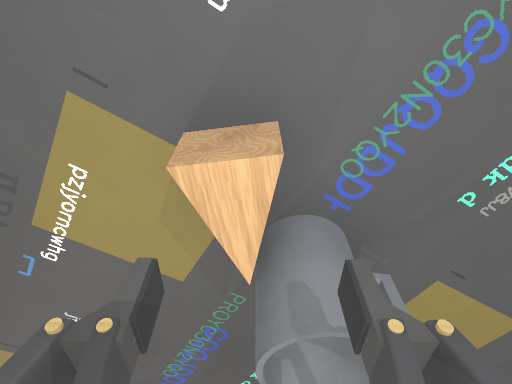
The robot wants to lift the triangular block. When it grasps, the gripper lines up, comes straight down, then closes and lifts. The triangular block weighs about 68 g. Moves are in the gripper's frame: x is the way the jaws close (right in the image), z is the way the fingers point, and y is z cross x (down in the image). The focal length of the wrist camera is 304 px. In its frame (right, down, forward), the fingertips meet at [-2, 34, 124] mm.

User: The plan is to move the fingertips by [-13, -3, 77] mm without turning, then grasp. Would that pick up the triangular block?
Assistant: Yes.

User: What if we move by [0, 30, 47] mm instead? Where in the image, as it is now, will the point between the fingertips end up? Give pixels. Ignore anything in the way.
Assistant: [251, 249]

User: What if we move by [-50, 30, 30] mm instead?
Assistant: [159, 269]

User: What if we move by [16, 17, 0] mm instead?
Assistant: [286, 301]
